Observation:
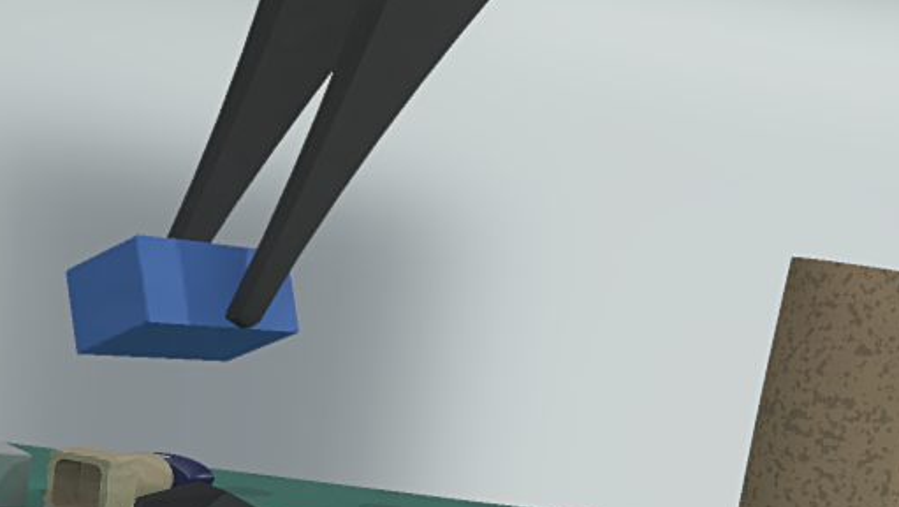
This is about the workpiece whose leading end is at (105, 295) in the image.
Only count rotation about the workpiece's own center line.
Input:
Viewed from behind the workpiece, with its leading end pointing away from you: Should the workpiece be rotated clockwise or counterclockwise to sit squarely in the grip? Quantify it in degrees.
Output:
16.2° counterclockwise
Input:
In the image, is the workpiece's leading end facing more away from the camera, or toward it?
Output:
toward
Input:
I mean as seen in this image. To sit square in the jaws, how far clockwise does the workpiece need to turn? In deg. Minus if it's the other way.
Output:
16.2
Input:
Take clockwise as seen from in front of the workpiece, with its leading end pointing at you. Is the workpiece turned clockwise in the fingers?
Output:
no
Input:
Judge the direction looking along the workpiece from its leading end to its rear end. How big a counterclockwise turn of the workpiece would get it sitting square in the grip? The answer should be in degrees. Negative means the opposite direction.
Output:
-16.2
